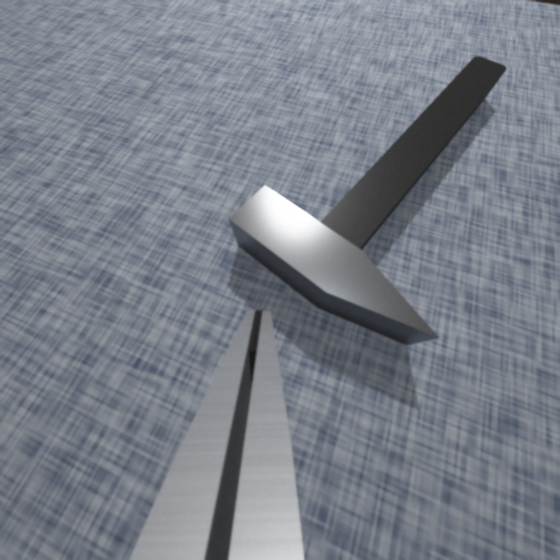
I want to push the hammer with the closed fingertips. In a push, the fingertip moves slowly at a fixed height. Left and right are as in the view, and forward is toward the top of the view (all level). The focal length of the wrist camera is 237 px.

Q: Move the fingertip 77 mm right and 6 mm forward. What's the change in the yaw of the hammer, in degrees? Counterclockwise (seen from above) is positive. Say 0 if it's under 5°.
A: 15

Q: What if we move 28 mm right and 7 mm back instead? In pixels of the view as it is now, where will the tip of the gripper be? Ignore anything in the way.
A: (320, 341)
